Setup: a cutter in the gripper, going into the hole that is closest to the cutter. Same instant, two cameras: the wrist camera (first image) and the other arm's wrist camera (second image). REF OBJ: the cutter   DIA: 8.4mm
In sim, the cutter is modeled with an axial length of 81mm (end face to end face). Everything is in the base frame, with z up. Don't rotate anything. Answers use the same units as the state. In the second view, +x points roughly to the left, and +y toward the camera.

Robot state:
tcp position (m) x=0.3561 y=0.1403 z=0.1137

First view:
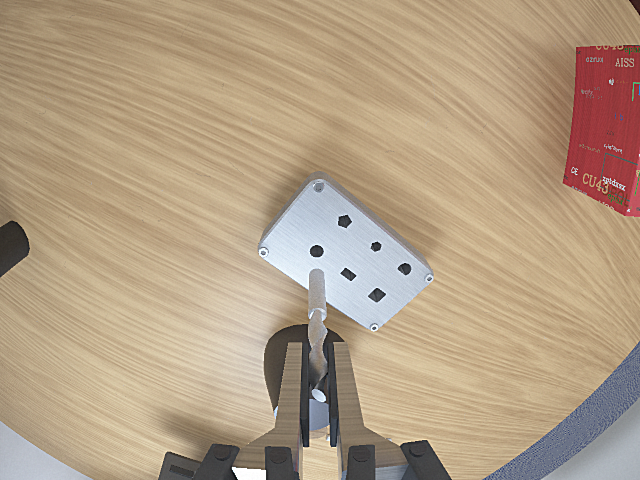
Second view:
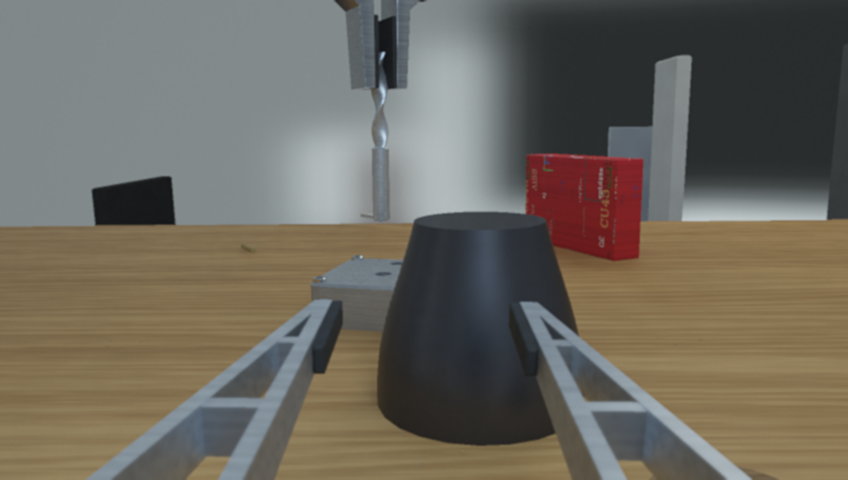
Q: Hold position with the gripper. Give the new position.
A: x=0.3561 y=0.1403 z=0.1137
